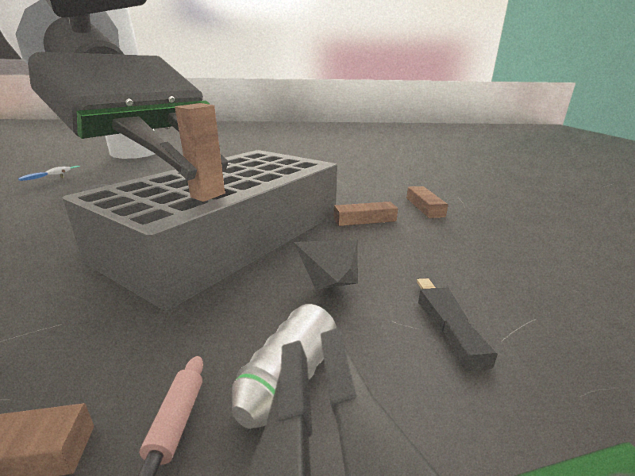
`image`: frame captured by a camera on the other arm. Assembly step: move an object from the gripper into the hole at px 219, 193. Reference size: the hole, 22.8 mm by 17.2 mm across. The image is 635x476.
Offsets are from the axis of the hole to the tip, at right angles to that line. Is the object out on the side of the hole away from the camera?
No
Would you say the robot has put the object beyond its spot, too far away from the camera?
No
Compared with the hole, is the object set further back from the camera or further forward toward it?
Further forward
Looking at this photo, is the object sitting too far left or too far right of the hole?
It's sitting too far left.
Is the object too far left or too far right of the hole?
left
